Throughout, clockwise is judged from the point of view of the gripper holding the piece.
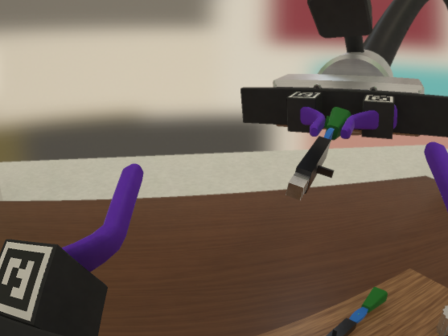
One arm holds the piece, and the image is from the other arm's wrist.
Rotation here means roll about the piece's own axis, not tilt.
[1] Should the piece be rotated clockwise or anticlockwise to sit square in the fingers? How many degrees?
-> 14 degrees clockwise
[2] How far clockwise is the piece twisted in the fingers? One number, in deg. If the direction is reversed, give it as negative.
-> -14
